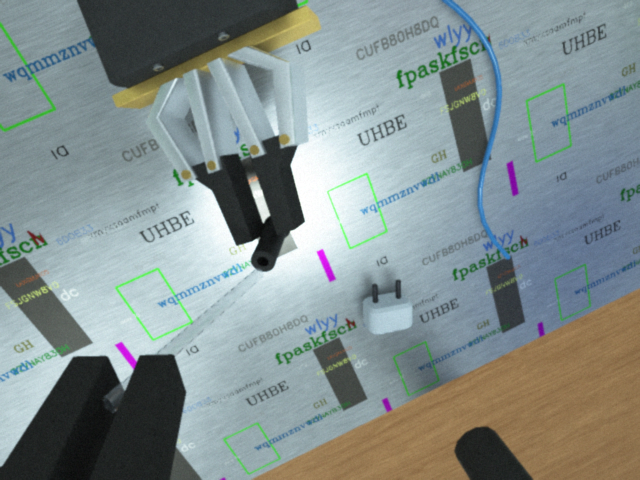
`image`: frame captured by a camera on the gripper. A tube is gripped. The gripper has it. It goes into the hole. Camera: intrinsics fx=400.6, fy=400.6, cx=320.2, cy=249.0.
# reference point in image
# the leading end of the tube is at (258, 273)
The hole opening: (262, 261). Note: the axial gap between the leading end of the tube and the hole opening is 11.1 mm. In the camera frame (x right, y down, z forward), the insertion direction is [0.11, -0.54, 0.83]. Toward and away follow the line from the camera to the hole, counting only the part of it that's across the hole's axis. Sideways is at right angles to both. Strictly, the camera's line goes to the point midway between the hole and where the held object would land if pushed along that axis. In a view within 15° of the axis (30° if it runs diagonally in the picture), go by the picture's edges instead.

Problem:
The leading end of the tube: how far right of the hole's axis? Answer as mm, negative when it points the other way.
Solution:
0

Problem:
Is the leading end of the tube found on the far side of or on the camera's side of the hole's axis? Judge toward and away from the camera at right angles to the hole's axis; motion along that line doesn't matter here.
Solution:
Camera's side

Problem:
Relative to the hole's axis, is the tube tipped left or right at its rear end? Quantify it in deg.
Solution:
Left, 18°

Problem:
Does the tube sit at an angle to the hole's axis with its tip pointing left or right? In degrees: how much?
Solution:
Right, 18°

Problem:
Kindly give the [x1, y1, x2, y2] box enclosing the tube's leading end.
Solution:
[253, 268, 263, 278]

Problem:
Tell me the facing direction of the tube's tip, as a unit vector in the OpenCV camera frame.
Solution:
[0.39, -0.40, 0.83]

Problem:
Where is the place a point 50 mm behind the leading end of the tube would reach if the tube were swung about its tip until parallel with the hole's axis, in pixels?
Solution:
(222, 362)
